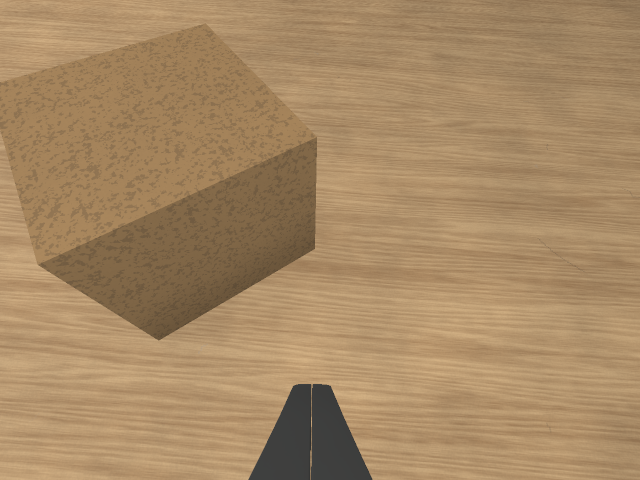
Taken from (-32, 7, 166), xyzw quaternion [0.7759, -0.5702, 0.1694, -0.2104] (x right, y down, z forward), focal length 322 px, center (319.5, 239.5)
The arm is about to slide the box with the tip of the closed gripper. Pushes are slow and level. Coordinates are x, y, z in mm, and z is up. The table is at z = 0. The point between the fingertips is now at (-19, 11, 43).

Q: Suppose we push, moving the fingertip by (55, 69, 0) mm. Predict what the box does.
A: It slides along with almost no turn.

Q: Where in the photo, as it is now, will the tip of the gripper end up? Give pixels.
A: (205, 216)

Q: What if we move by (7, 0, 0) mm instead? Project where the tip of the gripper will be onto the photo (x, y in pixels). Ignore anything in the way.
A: (317, 370)

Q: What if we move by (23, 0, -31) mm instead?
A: (326, 346)

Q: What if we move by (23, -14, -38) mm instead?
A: (354, 359)

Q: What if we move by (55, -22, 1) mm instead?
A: (401, 270)
